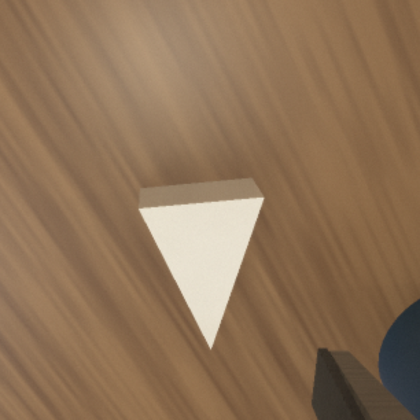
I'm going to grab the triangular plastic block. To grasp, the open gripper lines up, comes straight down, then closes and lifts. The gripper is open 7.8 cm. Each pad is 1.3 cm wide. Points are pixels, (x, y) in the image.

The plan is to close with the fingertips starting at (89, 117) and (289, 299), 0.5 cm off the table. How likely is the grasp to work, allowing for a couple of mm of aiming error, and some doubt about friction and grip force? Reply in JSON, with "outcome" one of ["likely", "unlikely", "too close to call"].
{"outcome": "too close to call"}
